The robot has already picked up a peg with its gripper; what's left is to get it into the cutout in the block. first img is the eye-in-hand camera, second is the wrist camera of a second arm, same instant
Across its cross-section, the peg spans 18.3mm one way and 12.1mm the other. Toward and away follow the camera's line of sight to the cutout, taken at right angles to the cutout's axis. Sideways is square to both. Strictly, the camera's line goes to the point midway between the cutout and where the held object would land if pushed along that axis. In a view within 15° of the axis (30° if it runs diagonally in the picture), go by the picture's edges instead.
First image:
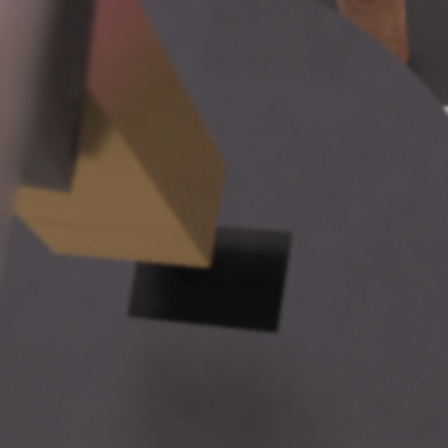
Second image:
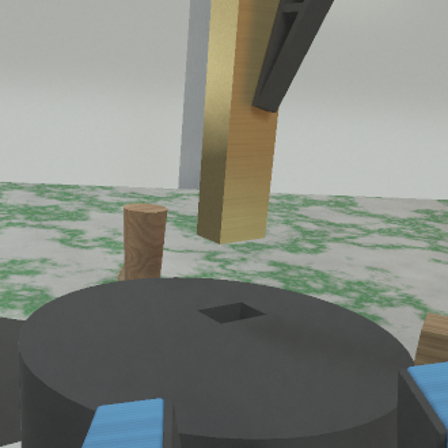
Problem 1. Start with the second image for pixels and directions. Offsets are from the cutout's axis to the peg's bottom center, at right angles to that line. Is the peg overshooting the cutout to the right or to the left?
left
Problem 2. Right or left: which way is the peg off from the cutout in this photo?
It's off to the left.
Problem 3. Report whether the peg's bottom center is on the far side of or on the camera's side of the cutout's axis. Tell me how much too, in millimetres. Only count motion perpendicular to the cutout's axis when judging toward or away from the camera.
3 mm to the camera's side
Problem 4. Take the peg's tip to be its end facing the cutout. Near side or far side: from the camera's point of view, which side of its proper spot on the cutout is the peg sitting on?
Near side
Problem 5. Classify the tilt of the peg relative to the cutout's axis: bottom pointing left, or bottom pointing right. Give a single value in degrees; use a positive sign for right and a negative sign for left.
1
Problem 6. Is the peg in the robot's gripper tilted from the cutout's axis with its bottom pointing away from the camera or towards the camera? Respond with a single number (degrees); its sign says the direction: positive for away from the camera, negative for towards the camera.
1
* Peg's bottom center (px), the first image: (139, 209)
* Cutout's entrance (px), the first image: (209, 275)
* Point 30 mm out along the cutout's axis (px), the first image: (166, 201)
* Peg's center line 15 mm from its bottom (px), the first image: (107, 166)
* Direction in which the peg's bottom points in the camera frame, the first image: [0.32, 0.23, 0.92]
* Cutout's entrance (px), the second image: (231, 312)
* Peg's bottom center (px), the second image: (230, 236)
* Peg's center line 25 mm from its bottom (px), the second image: (237, 155)
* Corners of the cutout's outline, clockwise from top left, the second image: (196, 310), (241, 302), (266, 314), (221, 323)
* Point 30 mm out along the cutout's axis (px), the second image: (240, 224)
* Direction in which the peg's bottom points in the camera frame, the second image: [-0.05, 0.92, 0.39]
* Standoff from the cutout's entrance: 27 mm
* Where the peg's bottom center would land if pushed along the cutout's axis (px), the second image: (223, 314)
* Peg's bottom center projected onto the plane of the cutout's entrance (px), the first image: (179, 273)
